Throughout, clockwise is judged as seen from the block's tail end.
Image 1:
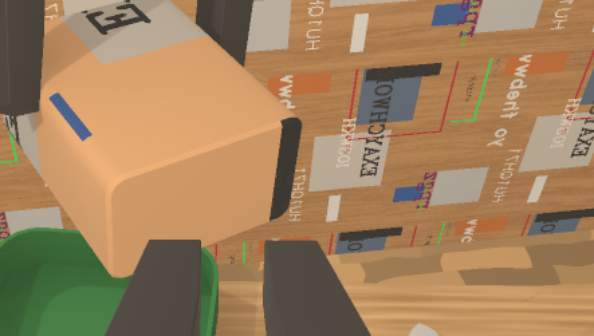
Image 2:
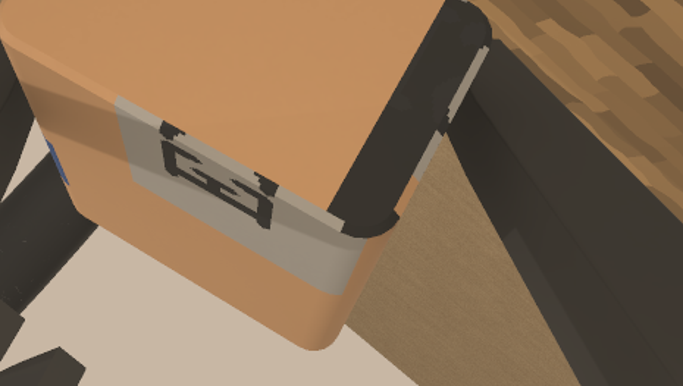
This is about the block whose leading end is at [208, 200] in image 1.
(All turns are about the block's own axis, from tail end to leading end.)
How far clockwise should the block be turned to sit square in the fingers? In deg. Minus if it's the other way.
-31
